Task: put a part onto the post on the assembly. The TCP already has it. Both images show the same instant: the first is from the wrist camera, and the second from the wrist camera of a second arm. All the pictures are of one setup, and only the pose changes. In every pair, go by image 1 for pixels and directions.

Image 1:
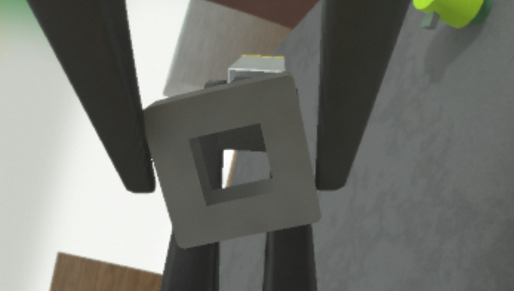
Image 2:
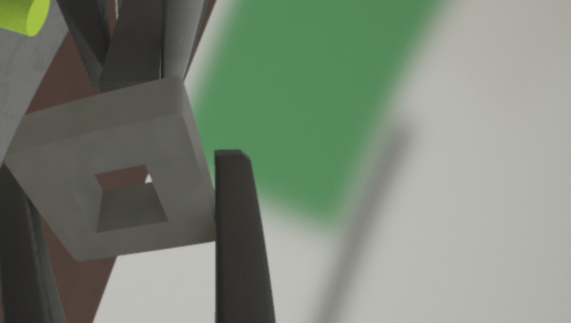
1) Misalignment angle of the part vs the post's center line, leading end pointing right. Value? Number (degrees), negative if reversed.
0
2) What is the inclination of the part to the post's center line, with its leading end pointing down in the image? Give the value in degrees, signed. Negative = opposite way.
0
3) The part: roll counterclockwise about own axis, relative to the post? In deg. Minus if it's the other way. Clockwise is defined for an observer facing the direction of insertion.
+16
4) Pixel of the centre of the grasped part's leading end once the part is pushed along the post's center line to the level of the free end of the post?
(242, 133)

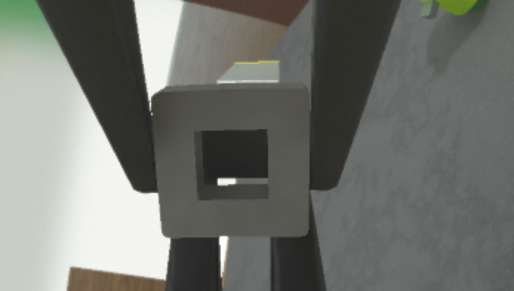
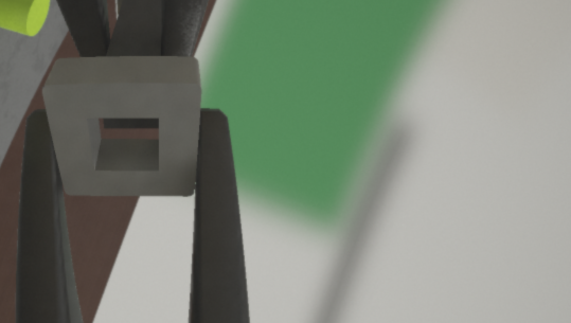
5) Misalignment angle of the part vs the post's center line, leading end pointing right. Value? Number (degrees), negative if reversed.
0
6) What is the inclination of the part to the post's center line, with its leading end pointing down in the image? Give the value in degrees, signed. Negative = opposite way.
0
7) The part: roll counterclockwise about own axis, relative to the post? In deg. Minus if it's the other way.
0
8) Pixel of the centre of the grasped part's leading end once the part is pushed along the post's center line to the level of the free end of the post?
(236, 149)

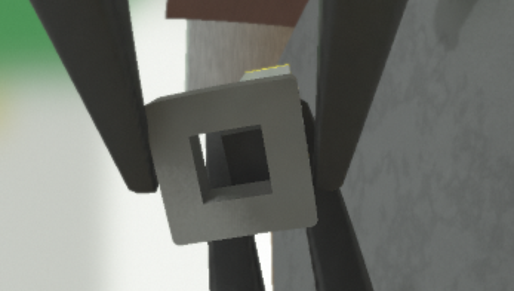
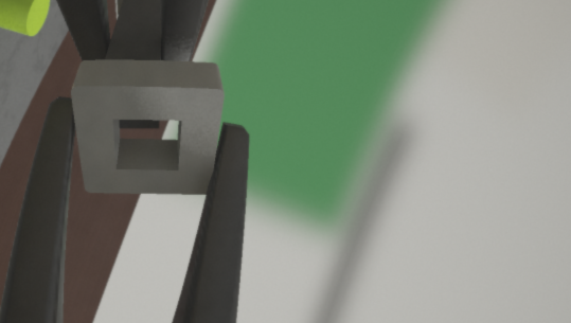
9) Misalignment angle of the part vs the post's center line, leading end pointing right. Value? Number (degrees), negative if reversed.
+1
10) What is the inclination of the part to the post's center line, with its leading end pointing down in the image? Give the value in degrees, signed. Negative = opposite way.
0
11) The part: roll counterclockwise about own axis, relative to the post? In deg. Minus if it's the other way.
-2
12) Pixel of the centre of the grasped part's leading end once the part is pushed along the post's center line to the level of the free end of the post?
(236, 152)

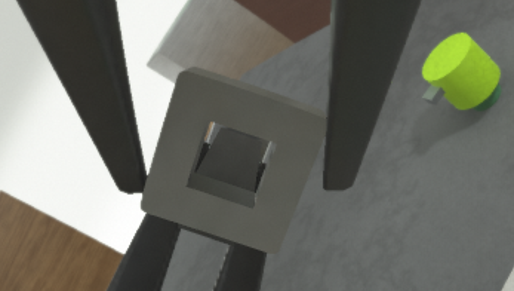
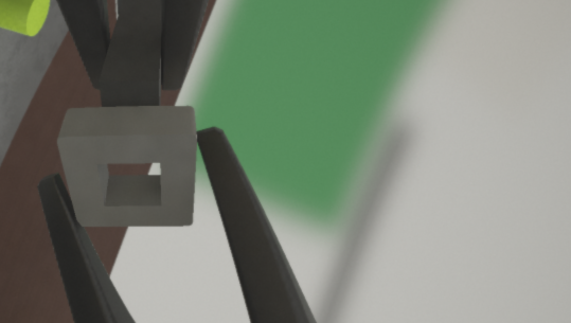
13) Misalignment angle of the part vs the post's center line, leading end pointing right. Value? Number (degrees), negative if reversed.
+1
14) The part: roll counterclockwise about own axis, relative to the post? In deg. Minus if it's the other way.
+1
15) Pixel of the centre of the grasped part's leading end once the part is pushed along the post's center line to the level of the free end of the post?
(235, 151)

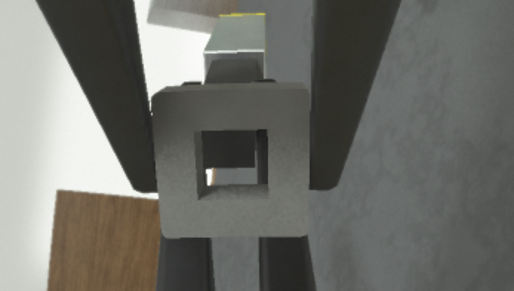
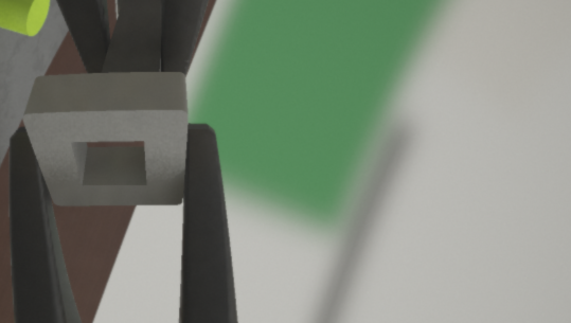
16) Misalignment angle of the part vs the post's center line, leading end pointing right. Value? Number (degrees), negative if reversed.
+3
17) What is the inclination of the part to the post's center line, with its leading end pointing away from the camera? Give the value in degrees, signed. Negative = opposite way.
+8
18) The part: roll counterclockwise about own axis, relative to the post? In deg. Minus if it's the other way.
0
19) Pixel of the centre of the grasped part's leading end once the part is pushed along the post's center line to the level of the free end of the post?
(237, 140)
